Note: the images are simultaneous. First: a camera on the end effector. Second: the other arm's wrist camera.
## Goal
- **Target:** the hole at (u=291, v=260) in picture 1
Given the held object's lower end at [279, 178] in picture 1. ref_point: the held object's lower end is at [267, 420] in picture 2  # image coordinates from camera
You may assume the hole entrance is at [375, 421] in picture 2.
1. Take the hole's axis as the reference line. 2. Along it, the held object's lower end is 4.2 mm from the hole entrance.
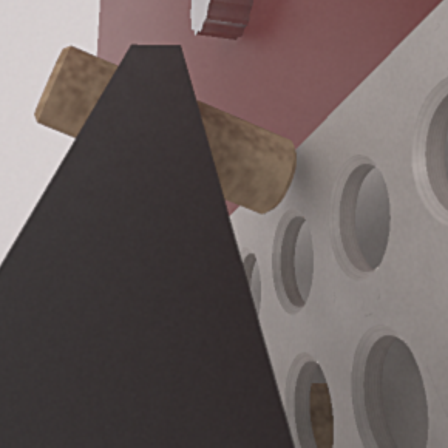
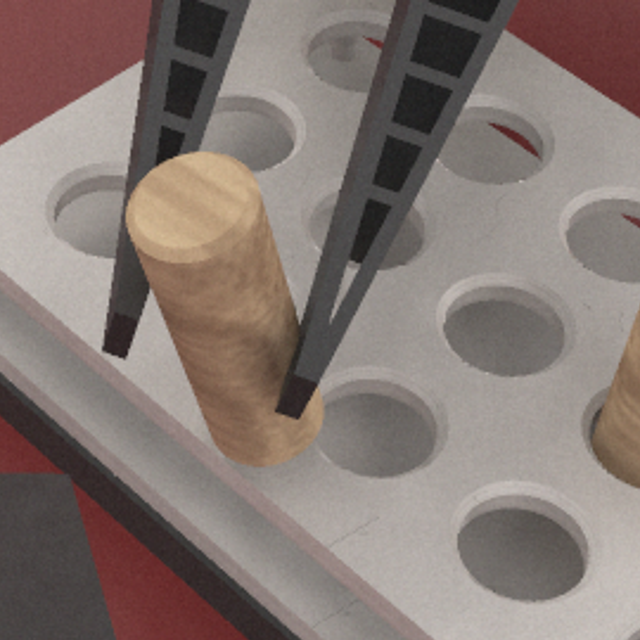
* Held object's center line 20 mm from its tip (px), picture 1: [188, 140]
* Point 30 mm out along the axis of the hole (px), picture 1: [142, 252]
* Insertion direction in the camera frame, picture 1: [0.96, 0.11, 0.24]
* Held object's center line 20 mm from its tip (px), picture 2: [239, 339]
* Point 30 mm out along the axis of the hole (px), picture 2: [407, 270]
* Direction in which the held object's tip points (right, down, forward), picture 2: [0.26, 0.45, 0.85]
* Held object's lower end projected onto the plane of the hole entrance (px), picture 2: [264, 440]
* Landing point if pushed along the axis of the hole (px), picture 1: [299, 180]
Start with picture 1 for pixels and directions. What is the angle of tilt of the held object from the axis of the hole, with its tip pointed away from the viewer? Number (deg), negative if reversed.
-0.4
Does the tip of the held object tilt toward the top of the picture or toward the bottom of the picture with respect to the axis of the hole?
Down
